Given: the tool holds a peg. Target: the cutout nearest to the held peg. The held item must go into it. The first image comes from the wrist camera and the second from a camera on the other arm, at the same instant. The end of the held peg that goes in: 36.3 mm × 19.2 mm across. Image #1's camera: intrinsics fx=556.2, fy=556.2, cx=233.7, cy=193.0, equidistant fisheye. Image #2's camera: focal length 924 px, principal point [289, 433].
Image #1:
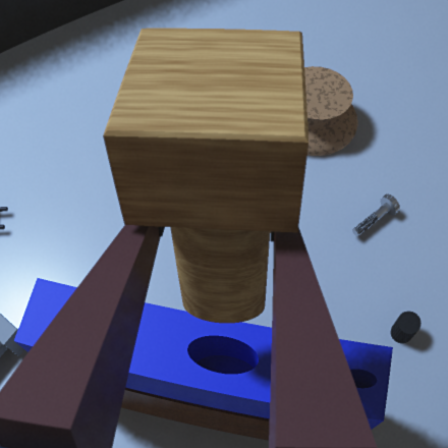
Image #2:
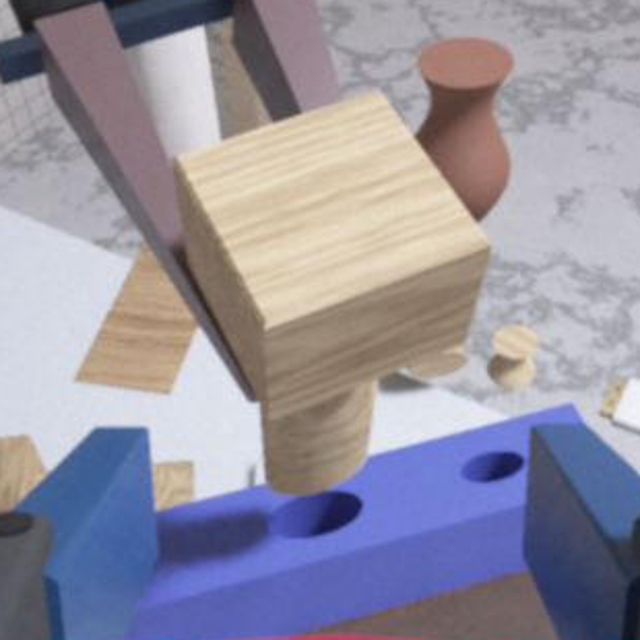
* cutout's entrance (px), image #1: [222, 354]
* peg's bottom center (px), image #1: [223, 304]
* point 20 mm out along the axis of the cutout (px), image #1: [220, 343]
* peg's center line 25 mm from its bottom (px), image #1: [222, 272]
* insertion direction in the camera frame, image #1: [0.03, 0.53, 0.85]
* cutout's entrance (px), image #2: [315, 514]
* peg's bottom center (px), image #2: [317, 464]
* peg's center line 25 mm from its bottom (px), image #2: [318, 425]
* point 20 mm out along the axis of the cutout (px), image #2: [312, 482]
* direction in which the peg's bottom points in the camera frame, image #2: [0.01, 0.49, 0.87]
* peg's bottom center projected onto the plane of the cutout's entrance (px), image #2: [322, 538]
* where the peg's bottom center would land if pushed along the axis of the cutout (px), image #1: [228, 334]

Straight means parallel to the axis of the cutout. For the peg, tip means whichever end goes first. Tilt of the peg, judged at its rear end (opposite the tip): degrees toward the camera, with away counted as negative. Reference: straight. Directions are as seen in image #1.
-9.5°

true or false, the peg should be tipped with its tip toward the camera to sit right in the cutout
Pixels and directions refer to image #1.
false

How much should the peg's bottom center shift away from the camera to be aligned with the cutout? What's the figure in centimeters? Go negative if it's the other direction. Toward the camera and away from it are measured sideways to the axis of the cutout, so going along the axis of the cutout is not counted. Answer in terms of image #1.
-1.0

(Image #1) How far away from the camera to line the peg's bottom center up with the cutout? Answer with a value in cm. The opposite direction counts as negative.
-1.0

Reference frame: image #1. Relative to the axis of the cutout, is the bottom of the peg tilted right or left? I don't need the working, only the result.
left

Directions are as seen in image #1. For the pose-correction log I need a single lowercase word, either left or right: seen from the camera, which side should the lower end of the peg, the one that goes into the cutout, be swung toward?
right

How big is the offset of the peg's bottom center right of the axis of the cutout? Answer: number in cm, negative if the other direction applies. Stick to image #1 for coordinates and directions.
+0.4

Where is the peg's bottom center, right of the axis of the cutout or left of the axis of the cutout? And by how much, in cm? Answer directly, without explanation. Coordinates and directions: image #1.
0.4 cm right

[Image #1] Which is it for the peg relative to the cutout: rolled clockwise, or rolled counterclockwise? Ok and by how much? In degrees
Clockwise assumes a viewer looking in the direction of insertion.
8.7° counterclockwise

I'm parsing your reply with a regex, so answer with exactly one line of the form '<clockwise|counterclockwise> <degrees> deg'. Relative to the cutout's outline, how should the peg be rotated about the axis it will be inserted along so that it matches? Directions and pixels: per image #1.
clockwise 8.7 deg
